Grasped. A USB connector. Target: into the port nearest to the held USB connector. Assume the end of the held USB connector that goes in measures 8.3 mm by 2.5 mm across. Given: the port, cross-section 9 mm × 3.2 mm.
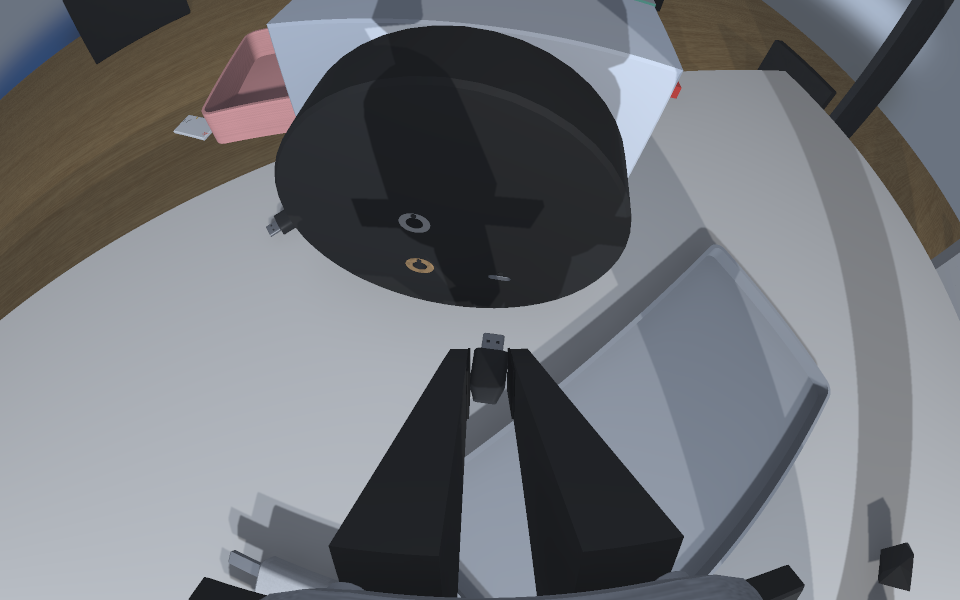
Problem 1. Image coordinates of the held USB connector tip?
(494, 334)
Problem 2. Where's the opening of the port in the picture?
(499, 278)
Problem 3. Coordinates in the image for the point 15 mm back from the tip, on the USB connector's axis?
(488, 372)
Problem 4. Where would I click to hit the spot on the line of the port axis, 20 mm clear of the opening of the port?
(493, 323)
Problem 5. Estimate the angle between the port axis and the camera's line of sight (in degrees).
62 degrees
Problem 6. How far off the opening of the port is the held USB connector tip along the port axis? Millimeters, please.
25 mm
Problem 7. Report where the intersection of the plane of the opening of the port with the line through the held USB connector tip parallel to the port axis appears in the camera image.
(501, 278)
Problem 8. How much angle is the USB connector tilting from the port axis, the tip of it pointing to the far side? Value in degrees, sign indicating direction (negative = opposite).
0
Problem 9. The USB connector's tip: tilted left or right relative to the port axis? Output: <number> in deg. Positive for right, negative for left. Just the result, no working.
0
